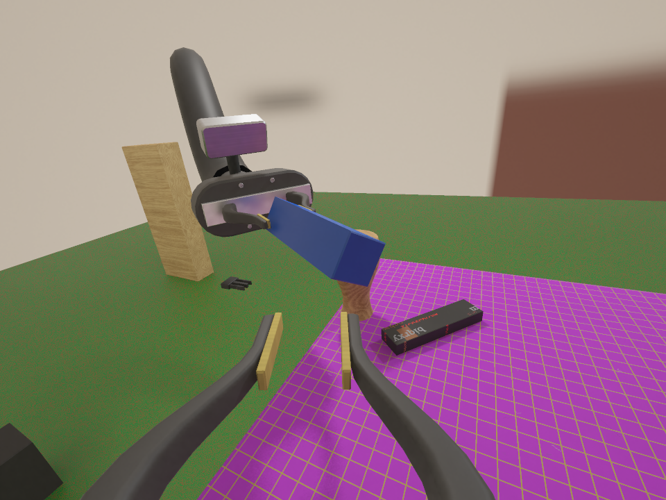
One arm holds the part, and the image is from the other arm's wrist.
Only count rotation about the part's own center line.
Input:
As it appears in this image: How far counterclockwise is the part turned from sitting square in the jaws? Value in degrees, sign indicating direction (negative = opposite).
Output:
-30
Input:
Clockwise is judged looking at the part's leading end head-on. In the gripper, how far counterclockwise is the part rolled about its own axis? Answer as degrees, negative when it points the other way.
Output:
-30
